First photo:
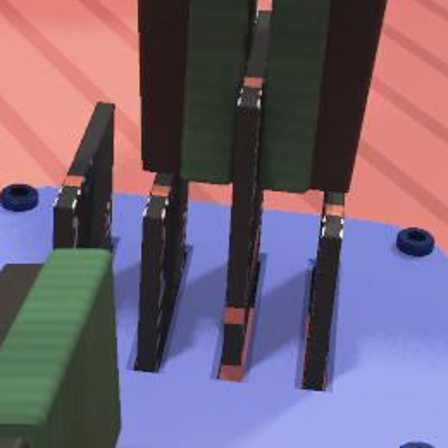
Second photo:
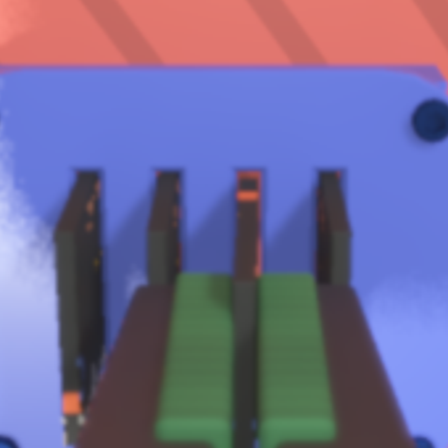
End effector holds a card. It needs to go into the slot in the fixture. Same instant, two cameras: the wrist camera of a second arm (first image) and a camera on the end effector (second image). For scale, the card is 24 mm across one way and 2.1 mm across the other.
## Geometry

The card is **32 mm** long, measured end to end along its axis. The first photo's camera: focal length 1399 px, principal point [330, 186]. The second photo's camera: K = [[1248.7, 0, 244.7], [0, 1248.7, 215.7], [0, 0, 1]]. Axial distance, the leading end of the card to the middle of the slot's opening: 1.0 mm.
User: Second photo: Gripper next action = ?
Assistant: It's lined up and straight, so guide it straight in.
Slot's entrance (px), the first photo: [240, 312]
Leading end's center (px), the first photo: [241, 304]
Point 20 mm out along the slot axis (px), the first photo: [253, 163]
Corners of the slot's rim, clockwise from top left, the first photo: [239, 253], [261, 256], [242, 378], [216, 375]
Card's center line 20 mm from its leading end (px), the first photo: [252, 153]
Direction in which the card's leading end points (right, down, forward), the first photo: [-0.09, 0.86, 0.50]
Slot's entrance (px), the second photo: [248, 274]
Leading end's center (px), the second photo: [248, 276]
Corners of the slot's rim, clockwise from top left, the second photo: [236, 173], [260, 173], [259, 370], [236, 370]
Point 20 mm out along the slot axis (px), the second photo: [248, 346]
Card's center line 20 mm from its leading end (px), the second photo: [245, 349]
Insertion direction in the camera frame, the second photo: [0.00, -0.32, 0.95]
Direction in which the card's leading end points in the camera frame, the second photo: [0.02, -0.32, 0.95]
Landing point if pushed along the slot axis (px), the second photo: [248, 273]
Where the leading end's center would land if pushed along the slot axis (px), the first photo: [241, 311]
